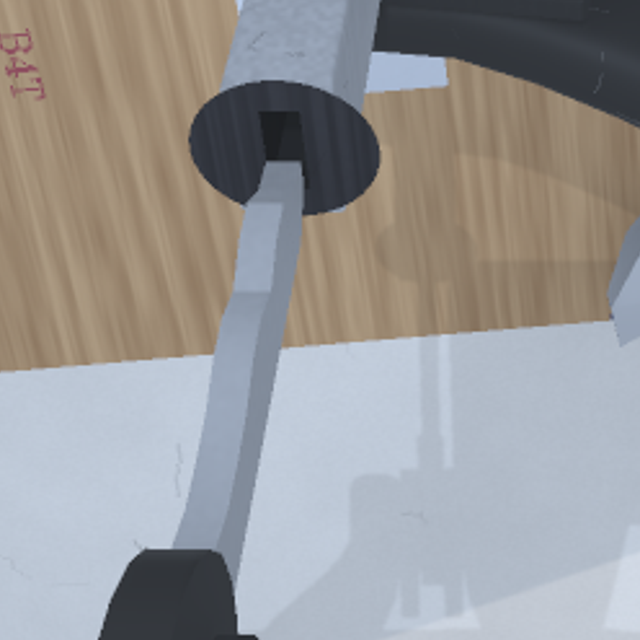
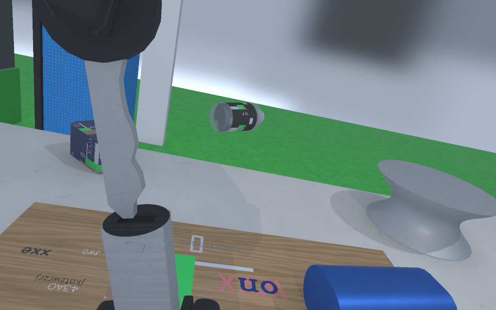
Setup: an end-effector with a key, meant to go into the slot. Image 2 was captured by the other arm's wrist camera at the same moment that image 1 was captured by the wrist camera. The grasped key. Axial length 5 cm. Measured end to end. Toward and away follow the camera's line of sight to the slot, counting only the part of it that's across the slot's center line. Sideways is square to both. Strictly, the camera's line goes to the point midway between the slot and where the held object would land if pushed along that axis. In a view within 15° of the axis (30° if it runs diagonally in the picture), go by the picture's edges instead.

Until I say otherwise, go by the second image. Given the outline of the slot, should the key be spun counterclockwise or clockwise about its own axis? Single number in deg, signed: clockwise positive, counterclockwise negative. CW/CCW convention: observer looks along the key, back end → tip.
0
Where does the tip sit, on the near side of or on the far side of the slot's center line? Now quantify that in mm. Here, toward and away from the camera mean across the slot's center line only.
far side, 0.5 mm
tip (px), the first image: (285, 173)
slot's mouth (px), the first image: (285, 150)
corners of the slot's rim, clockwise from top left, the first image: (258, 110), (299, 111), (310, 188), (270, 188)
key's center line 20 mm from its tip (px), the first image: (233, 422)
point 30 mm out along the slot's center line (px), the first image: (199, 553)
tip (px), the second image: (129, 215)
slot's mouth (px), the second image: (137, 218)
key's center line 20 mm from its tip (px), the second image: (116, 118)
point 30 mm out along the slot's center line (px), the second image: (116, 66)
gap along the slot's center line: 0.8 mm
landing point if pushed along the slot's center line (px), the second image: (130, 219)
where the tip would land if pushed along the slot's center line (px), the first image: (286, 164)
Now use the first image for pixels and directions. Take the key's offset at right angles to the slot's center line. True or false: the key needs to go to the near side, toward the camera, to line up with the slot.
True
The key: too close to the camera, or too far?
Too far
